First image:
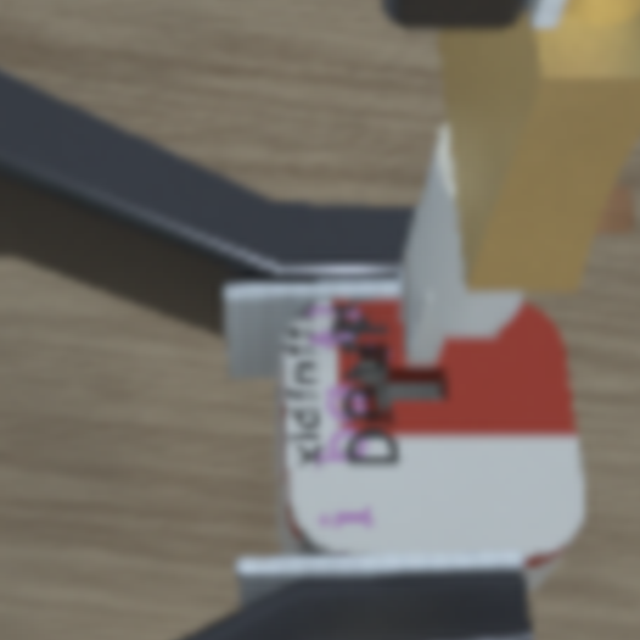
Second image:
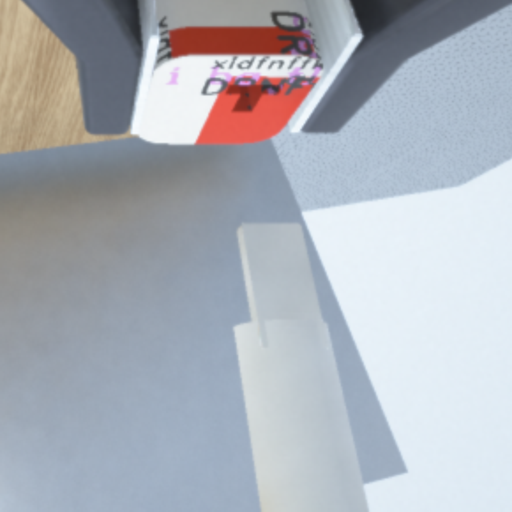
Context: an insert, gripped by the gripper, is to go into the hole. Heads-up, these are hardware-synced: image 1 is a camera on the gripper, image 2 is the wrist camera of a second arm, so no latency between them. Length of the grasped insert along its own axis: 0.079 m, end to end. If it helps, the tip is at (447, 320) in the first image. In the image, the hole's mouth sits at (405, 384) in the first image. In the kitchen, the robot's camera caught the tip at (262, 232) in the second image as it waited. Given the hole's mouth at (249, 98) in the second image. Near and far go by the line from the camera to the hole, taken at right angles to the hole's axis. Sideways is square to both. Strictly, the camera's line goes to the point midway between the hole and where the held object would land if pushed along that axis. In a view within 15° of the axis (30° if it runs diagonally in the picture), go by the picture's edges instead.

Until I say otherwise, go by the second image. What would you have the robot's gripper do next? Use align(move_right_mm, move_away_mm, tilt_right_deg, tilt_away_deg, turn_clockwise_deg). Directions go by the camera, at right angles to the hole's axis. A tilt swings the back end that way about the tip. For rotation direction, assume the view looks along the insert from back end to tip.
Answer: align(1.7, -0.8, 0, 0, 0)
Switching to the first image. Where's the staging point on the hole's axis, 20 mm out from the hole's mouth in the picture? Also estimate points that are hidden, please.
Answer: (430, 305)
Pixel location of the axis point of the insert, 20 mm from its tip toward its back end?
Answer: (481, 225)
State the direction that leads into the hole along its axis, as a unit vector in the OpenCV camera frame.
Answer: [0.01, 0.56, 0.83]
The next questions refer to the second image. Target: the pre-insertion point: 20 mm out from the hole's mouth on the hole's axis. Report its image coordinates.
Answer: (275, 228)
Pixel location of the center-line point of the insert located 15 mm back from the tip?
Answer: (284, 353)
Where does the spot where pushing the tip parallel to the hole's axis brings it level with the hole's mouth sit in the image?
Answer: (237, 103)
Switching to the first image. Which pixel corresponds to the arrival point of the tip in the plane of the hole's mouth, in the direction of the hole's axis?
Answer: (420, 398)
